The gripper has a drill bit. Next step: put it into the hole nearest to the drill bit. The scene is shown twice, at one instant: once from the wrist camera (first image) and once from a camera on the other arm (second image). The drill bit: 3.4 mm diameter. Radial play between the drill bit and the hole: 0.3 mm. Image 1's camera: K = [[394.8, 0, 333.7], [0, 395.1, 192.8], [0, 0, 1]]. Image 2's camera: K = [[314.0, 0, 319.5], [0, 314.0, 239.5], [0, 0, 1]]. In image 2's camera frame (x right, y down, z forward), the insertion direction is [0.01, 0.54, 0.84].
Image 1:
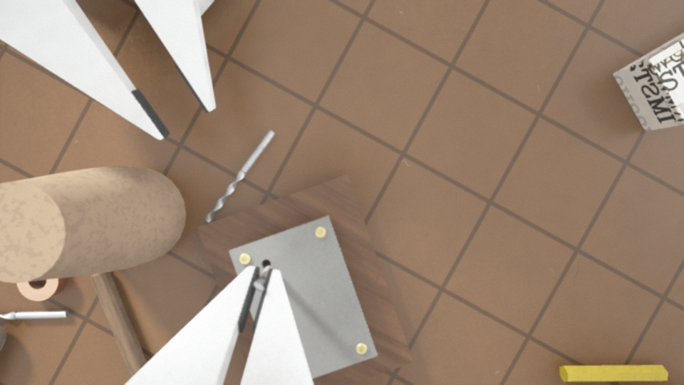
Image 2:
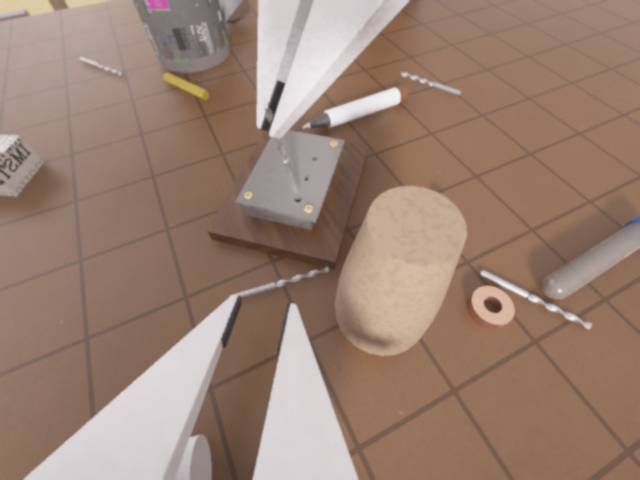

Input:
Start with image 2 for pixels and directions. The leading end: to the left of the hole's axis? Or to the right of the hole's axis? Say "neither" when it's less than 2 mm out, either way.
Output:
neither
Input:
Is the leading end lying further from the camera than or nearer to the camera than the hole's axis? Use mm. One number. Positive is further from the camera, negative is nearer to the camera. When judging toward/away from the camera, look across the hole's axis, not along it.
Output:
2.5
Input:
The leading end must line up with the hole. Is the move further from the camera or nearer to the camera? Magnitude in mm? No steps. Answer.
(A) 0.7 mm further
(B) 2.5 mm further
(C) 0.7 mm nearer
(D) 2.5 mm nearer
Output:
D
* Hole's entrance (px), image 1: (266, 264)
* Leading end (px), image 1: (269, 269)
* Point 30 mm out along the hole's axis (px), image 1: (251, 281)
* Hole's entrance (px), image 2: (298, 199)
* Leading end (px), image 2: (296, 191)
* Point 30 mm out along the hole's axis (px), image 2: (293, 156)
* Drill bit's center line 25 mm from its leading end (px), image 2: (284, 157)
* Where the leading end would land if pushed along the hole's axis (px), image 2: (297, 195)
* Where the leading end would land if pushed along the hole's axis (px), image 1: (270, 268)
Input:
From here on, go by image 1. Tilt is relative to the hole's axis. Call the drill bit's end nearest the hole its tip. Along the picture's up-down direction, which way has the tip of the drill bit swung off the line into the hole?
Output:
Downward
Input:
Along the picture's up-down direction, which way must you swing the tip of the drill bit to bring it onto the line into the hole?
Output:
Upward
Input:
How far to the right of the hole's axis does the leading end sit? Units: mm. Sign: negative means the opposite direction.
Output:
1.9
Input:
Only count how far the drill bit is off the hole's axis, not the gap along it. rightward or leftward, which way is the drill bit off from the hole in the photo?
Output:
rightward
